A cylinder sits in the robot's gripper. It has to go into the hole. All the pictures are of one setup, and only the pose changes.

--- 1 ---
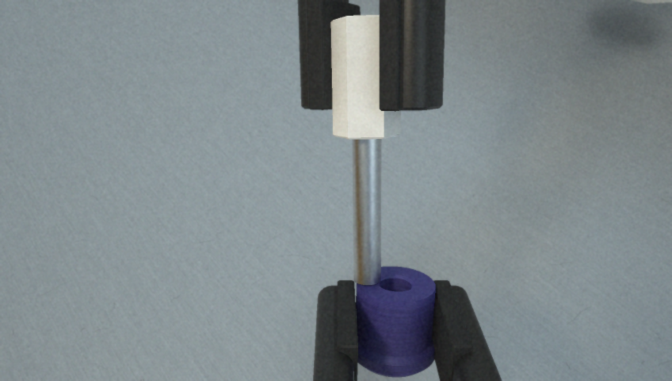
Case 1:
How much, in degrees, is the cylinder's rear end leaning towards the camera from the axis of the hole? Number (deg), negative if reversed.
-3.4

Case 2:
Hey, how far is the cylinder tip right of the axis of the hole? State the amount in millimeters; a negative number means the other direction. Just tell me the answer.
-8.2

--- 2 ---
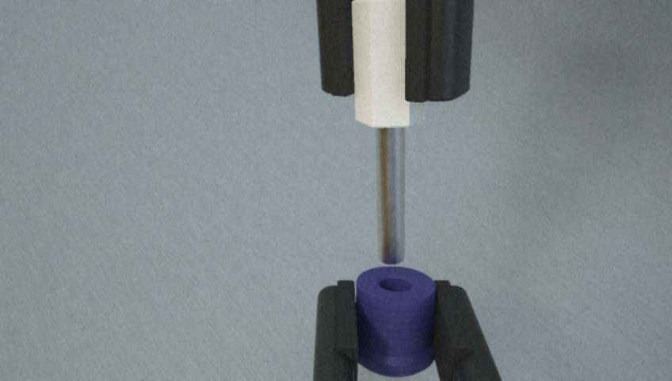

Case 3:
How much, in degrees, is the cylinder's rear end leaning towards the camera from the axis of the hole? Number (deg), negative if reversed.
6.5

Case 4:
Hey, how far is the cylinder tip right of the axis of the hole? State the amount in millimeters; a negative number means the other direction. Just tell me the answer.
-1.6
